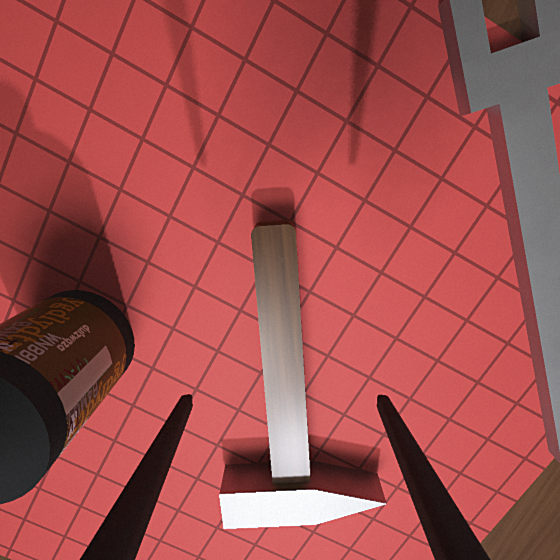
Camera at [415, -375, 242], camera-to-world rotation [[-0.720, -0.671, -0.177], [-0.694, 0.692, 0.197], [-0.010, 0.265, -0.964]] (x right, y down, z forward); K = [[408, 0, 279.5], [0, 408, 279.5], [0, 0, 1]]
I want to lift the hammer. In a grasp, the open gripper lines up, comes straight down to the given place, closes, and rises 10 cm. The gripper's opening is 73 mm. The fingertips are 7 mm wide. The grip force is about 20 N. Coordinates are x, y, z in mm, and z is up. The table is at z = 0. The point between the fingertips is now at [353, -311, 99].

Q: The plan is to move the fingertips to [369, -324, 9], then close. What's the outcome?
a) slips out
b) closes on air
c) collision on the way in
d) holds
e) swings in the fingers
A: e

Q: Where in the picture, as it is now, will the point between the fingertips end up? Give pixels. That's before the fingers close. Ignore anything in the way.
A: [280, 288]

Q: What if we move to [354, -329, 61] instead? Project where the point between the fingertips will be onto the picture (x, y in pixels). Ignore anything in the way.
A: [310, 331]

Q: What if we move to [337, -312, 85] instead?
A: [314, 404]

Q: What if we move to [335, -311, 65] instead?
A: [311, 385]

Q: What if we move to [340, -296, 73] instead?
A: [283, 407]

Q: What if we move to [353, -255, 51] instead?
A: [211, 417]

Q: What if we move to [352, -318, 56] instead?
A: [295, 345]

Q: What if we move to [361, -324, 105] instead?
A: [294, 373]

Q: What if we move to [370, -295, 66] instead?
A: [236, 361]
